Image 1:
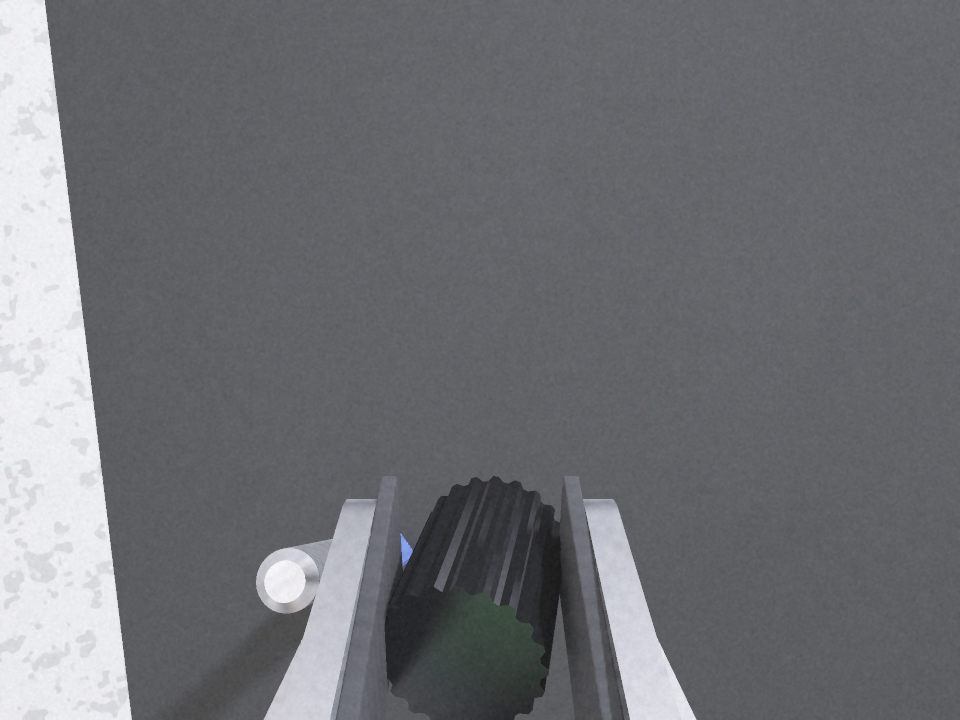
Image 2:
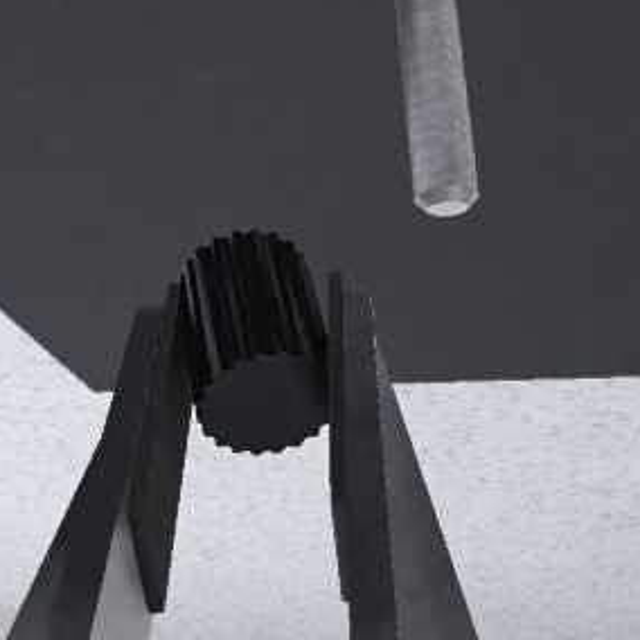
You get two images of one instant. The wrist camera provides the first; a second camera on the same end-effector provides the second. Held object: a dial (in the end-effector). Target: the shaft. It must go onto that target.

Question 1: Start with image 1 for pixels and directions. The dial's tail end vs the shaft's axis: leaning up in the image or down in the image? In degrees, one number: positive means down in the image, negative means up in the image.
30
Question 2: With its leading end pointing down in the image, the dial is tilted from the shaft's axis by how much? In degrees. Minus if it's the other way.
-30
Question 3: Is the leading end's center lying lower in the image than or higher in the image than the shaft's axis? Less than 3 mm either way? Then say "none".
higher
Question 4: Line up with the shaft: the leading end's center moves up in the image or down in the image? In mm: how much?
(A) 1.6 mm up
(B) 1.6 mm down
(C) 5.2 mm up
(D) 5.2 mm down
D
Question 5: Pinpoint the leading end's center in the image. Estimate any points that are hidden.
(495, 538)
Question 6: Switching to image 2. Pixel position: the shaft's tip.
(447, 208)
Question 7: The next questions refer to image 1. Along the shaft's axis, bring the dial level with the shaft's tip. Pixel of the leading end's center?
(494, 537)
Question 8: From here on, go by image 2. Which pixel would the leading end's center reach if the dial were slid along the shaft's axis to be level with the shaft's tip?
(242, 238)
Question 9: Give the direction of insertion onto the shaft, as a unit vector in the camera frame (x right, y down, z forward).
[-0.05, -0.91, 0.42]
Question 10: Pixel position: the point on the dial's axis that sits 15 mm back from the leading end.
(262, 370)
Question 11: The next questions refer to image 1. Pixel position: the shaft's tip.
(284, 581)
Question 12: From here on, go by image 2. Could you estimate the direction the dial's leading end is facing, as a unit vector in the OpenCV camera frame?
[-0.18, -0.55, 0.82]
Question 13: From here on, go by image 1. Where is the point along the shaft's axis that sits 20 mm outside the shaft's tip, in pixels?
(232, 601)
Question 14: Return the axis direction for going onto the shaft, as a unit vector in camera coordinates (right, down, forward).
[0.00, 0.19, 0.98]
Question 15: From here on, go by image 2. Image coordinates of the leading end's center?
(243, 280)
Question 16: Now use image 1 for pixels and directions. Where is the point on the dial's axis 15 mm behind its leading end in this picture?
(470, 624)
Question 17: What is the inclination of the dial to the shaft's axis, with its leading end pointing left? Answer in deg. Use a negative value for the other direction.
-10
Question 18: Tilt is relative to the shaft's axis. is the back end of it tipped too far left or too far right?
left
